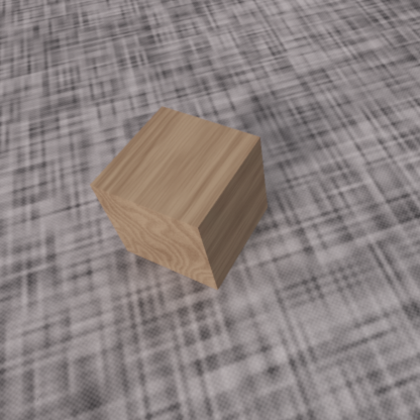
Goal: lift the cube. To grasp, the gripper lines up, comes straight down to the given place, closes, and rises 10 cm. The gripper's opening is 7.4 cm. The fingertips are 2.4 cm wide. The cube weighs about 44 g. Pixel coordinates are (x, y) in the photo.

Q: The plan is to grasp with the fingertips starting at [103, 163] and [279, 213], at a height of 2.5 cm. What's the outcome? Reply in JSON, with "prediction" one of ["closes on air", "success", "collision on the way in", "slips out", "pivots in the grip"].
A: {"prediction": "success"}
